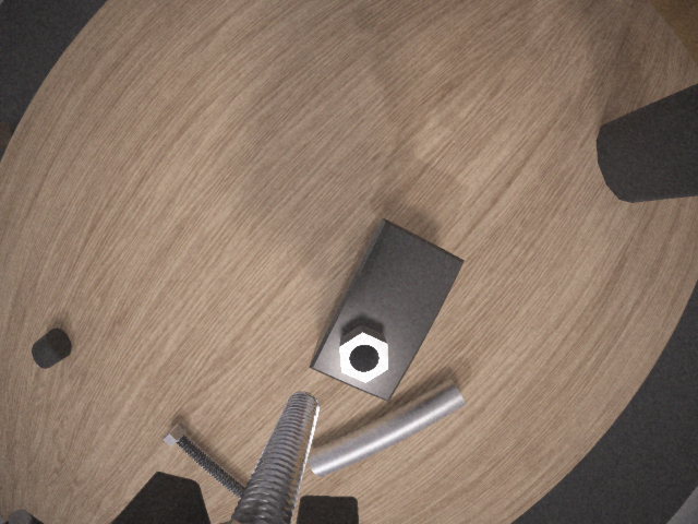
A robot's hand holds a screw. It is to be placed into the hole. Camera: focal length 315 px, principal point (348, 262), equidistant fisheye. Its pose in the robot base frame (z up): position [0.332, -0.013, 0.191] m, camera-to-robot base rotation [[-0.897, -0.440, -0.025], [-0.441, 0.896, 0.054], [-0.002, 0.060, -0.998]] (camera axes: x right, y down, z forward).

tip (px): (303, 405)
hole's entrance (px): (364, 358)
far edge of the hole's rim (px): (362, 372)
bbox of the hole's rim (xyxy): [349, 344, 379, 372]
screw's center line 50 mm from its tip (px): (270, 496)
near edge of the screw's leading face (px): (304, 391)
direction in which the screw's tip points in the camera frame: [0.02, -0.01, 1.00]
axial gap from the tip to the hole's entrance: 25.4 mm
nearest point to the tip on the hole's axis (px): (367, 384)
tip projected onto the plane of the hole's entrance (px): (311, 377)

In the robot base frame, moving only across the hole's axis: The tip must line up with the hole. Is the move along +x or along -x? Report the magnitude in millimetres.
-x, 16.5 mm

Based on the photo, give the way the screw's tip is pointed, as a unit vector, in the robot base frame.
[-0.04, 0.04, -1.00]

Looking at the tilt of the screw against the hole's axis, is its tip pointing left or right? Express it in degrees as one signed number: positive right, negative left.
1

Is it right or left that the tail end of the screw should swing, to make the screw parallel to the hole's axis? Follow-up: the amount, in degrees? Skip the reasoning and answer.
right, 1°

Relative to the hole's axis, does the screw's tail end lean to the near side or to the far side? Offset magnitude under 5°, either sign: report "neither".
neither

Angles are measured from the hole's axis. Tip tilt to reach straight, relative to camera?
3° toward the camera.

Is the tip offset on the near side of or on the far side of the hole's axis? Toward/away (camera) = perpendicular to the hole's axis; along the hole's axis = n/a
far side

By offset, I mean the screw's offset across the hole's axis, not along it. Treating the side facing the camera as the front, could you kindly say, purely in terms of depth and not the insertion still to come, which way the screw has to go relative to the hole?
Toward the front

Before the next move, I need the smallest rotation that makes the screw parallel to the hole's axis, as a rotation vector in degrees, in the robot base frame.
[-2, -2, 0]
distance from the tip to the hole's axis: 24.5 mm
